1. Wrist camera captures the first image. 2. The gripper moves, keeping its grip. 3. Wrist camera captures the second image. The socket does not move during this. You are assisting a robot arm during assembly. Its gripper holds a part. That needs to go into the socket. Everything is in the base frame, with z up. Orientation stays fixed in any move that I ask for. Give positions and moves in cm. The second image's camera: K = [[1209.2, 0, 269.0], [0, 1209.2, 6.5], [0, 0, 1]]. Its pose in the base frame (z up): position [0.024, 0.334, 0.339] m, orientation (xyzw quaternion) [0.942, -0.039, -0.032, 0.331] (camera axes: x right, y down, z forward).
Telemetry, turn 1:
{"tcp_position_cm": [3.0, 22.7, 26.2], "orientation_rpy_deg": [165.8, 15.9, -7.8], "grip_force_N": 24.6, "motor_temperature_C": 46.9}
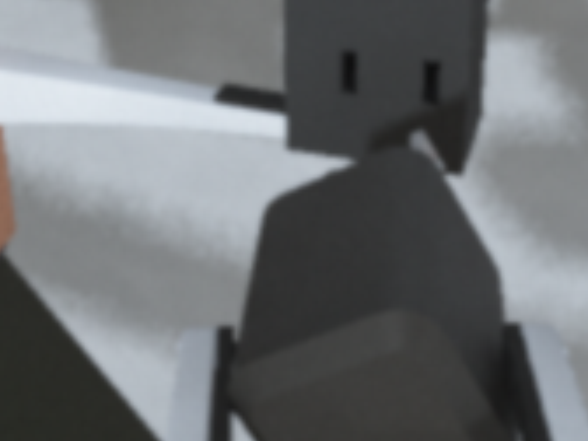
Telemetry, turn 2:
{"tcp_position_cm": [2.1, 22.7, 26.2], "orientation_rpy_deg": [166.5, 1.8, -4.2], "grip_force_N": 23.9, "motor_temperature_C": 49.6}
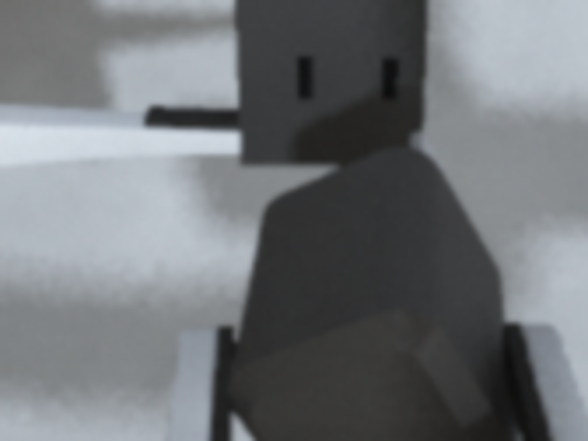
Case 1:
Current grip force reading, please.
23.9 N
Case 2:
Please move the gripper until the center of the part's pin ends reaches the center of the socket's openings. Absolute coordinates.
[1.6, 22.1, 23.8]
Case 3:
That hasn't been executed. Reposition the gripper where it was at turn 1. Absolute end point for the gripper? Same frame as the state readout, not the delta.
[3.0, 22.7, 26.2]
